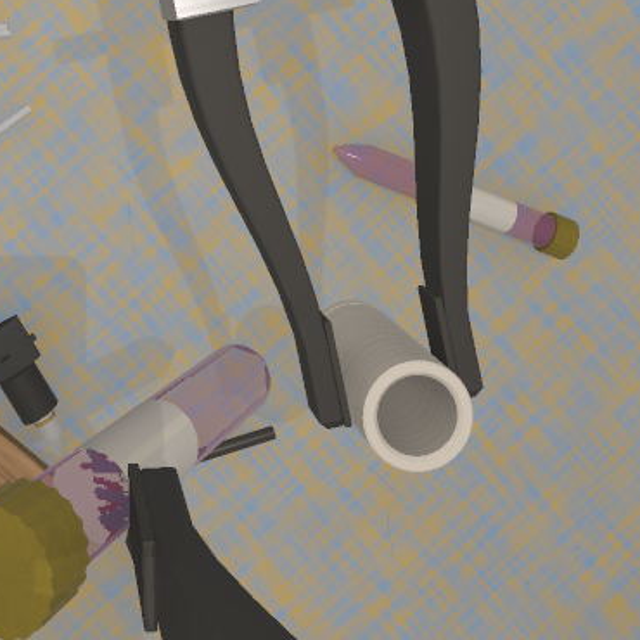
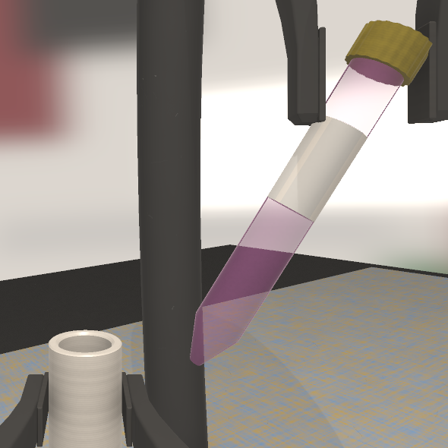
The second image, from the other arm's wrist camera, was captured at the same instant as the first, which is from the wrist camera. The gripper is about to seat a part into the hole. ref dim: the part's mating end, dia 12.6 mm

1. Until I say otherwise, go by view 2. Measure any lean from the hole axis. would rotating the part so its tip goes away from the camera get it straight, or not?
no
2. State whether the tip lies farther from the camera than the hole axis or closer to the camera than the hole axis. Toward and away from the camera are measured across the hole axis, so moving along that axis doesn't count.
closer
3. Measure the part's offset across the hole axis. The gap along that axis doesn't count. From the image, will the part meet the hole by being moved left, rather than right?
Yes
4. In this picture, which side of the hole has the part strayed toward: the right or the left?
It has strayed toward the right.
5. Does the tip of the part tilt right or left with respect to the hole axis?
left
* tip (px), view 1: (257, 362)
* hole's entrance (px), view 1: (418, 417)
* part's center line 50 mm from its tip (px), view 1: (154, 445)
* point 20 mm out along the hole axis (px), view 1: (457, 458)
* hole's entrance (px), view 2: (85, 341)
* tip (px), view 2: (194, 361)
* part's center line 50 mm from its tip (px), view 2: (295, 200)
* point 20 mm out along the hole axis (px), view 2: (85, 276)
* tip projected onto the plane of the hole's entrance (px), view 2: (194, 365)
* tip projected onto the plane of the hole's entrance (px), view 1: (256, 360)
